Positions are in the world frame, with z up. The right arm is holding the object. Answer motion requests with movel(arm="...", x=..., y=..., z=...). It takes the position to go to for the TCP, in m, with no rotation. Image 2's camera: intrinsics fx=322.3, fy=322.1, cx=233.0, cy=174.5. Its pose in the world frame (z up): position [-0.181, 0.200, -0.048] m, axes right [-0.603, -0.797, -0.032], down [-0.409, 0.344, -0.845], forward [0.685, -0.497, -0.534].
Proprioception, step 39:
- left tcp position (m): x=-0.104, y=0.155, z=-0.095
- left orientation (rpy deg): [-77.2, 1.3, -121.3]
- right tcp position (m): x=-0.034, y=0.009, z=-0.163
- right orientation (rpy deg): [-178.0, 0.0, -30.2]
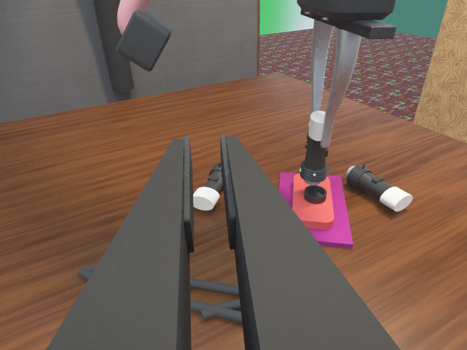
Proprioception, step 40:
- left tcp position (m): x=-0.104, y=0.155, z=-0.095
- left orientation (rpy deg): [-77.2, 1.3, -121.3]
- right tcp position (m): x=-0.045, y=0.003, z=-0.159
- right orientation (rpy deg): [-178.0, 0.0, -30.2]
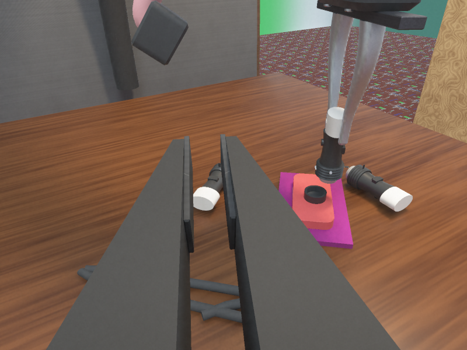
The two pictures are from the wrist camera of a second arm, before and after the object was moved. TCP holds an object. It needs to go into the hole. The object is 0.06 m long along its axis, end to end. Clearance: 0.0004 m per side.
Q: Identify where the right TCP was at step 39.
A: x=-0.034, y=0.009, z=-0.163
